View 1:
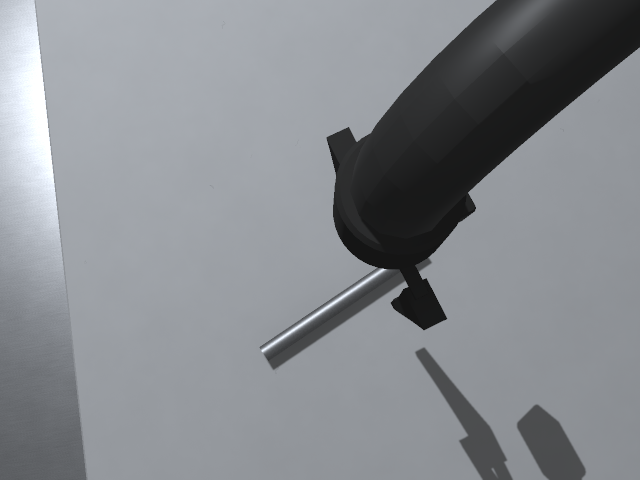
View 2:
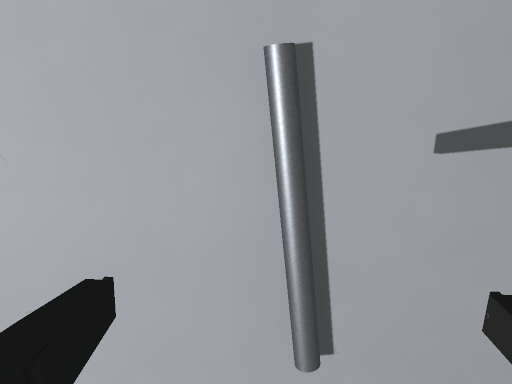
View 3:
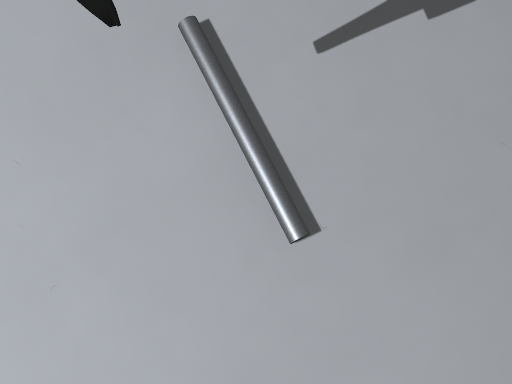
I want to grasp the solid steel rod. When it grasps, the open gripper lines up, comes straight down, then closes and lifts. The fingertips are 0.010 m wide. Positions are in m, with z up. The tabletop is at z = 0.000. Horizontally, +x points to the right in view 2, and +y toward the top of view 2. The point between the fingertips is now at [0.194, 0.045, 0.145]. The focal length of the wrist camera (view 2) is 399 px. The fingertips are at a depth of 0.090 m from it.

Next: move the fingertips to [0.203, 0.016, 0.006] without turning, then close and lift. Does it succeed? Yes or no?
Yes

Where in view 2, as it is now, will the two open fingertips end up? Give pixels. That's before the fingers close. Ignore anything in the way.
[219, 218] and [362, 223]

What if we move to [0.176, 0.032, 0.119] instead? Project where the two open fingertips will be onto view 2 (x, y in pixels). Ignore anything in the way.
[89, 290] and [368, 300]

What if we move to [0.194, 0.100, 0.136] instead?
[108, 41] and [498, 54]

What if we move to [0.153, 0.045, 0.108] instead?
[29, 235] and [289, 244]

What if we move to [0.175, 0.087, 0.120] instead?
[62, 99] and [381, 110]

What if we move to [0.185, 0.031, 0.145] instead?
[80, 347] and [434, 361]
